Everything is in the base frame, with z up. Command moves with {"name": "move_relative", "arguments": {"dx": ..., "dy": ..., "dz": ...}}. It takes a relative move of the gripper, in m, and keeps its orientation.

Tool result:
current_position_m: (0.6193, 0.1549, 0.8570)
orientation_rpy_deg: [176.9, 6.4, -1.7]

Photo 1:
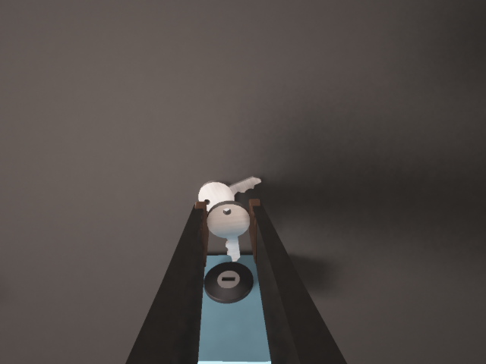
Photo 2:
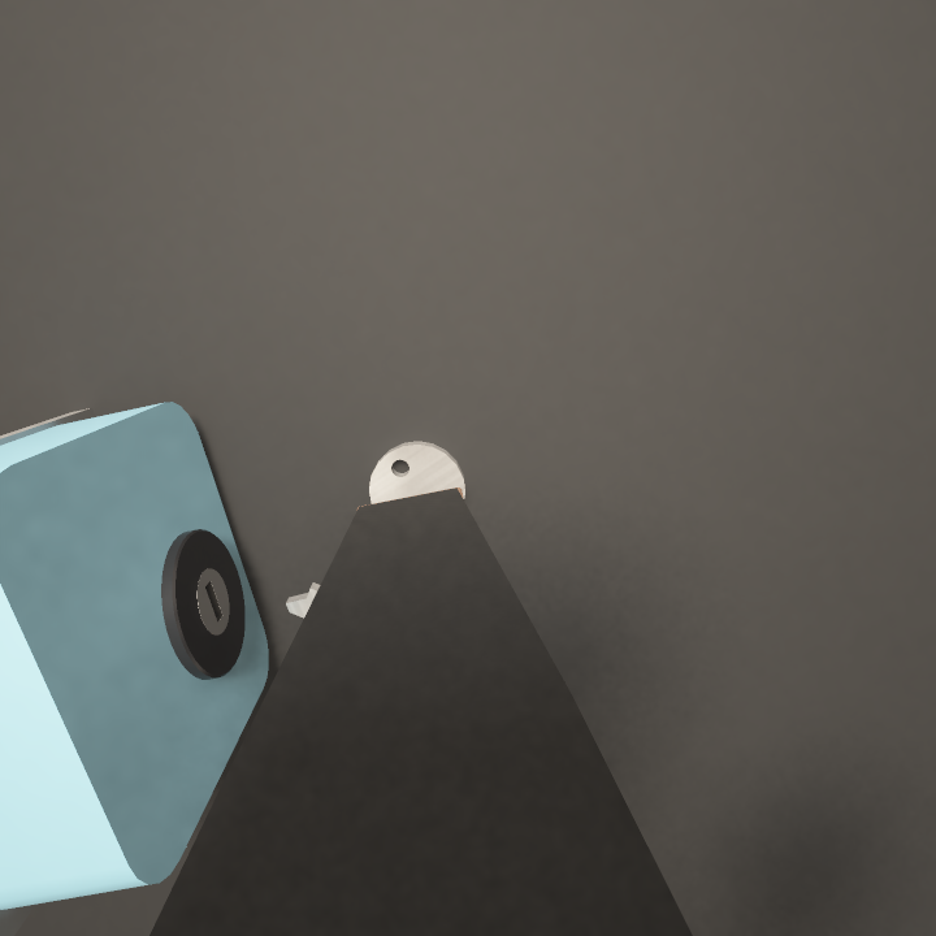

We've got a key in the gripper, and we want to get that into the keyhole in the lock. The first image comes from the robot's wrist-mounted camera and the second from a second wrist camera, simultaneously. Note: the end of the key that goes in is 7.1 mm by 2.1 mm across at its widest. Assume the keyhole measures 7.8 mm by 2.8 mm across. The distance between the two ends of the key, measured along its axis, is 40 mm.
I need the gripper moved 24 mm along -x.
{"name": "move_relative", "arguments": {"dx": -0.0240, "dy": 0.0000, "dz": 0.0000}}
